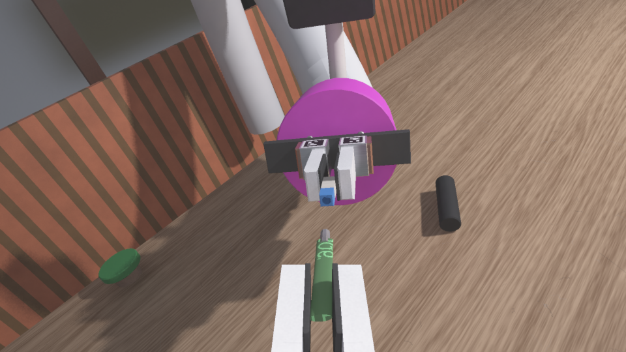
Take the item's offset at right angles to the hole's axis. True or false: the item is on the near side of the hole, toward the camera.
False
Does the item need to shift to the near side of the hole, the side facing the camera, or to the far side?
near
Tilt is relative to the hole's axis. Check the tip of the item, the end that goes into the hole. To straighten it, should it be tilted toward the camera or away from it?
Toward the camera
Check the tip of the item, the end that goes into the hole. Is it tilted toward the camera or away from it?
Away from it
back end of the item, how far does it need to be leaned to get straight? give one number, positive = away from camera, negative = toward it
+3°
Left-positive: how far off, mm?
-2.3 mm
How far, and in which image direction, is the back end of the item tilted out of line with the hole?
3° to the right
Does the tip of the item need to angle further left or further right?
Further right
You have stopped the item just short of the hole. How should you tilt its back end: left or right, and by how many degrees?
Left, 3°
